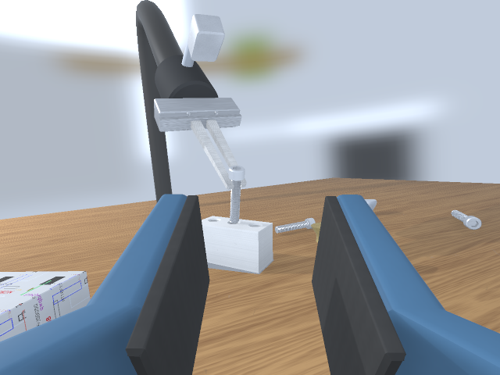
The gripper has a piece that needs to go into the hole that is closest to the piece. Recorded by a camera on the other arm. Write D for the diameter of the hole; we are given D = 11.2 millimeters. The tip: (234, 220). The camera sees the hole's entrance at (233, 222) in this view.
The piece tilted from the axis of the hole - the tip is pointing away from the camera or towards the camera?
Away
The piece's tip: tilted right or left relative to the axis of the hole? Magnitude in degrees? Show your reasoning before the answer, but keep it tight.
Tip at (234, 220)
50 mm back along its center line: (236, 178)
If it were straight, that would be at (233, 173)
The difference has a component of 3.0 px right
At about 1.0 px/mm, that's 3.0 / 1.0 = 3.0 mm
Its rear end leans asin(3.0 / 50) = 3° that way, so its tip points left
=> 3° left
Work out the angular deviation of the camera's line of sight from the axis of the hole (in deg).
75
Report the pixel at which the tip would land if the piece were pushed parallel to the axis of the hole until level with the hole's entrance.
(234, 222)
